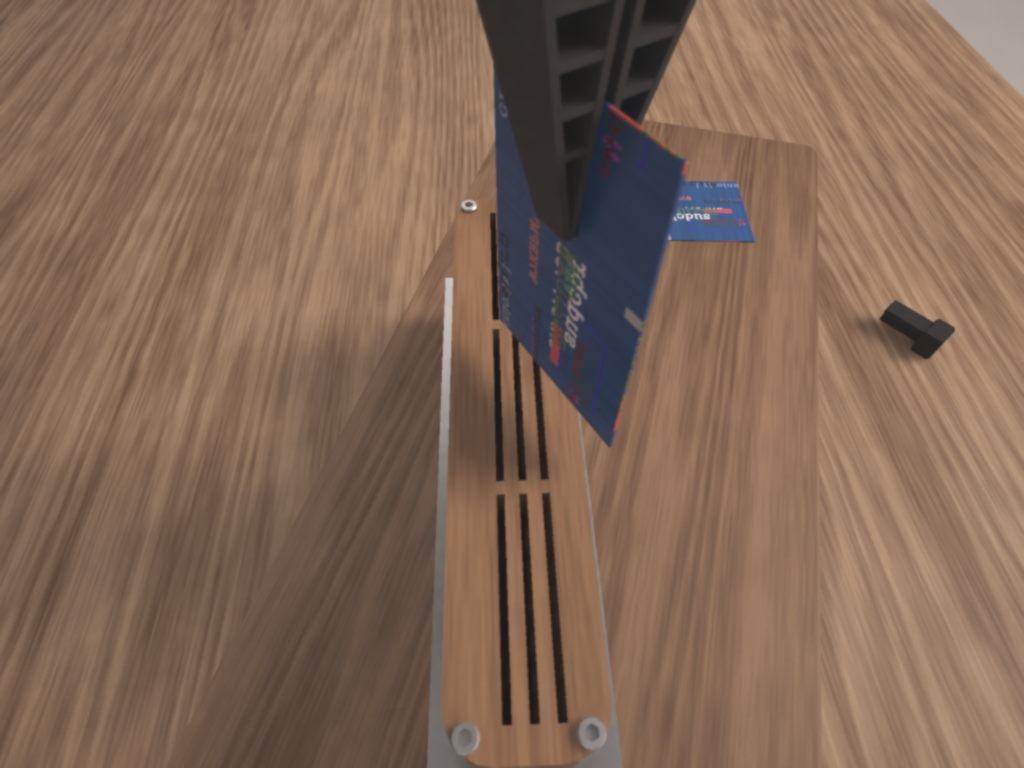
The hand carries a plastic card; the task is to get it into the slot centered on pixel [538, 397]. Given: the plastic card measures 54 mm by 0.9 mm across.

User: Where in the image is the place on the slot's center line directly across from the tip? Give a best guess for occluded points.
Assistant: (540, 373)

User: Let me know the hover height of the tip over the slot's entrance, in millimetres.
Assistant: 12.0 mm

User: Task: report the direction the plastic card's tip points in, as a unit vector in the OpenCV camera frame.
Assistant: [0.00, 0.58, 0.82]

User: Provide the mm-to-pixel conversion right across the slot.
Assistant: 3.3

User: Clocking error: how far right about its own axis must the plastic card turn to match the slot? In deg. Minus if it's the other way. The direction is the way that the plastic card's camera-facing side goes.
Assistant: -31.1

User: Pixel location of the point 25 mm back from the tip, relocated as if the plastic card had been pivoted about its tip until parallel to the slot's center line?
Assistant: (556, 320)

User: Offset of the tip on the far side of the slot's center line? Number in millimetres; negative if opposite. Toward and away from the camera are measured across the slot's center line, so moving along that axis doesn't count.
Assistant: -1.4

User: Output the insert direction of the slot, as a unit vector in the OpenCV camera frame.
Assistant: [0.00, 0.58, 0.82]

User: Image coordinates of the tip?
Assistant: (551, 378)

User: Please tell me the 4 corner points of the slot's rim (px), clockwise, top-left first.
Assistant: (530, 328), (536, 328), (548, 479), (540, 479)

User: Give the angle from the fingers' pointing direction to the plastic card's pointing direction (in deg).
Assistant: 0.0 degrees
